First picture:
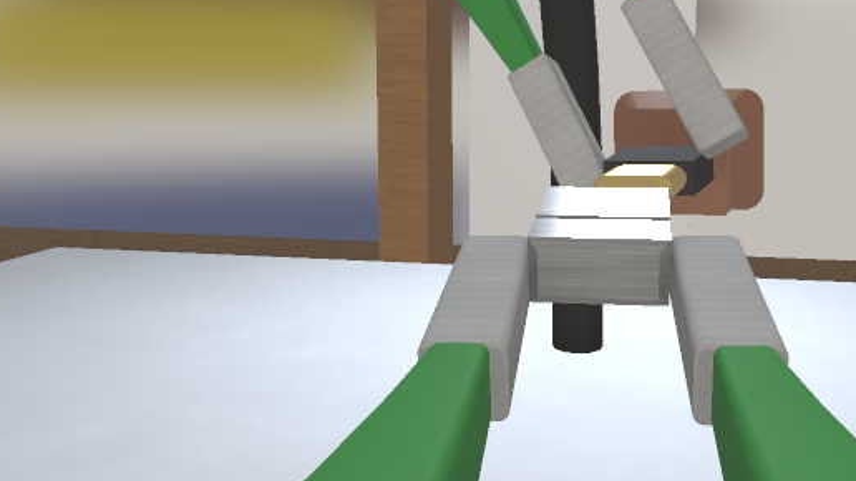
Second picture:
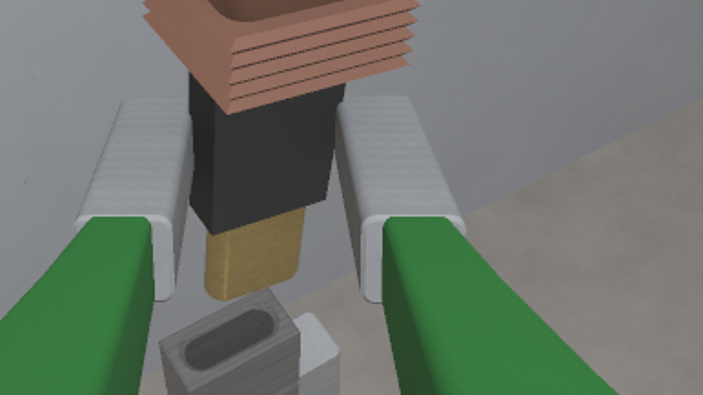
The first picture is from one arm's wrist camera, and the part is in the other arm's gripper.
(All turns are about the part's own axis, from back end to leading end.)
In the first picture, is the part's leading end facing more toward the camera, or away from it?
Toward
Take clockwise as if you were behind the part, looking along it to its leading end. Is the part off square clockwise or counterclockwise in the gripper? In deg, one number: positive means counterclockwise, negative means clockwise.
29
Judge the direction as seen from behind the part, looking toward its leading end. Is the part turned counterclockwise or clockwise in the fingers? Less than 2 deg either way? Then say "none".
Counterclockwise
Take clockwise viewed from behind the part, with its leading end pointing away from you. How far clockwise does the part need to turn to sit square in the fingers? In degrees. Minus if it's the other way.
29
